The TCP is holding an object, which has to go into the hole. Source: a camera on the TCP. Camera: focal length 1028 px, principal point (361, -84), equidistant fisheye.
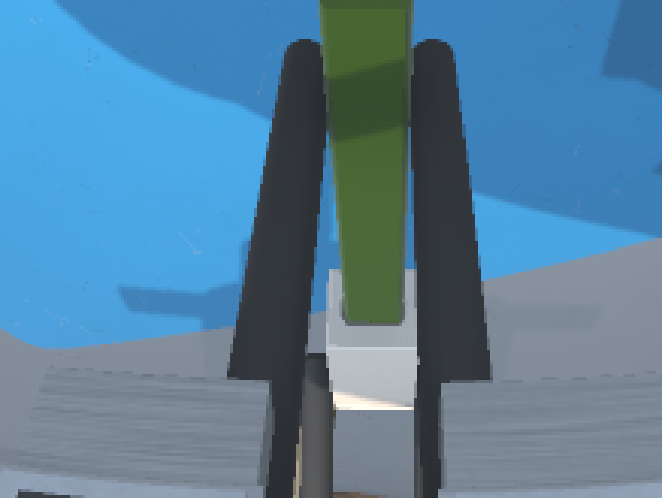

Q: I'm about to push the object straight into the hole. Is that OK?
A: Yes. It's lined up and straight, so guide it straight in.
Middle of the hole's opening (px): (373, 307)
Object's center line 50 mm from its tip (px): (369, 129)
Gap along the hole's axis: 0.2 mm
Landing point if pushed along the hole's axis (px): (373, 307)
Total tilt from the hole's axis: 0°
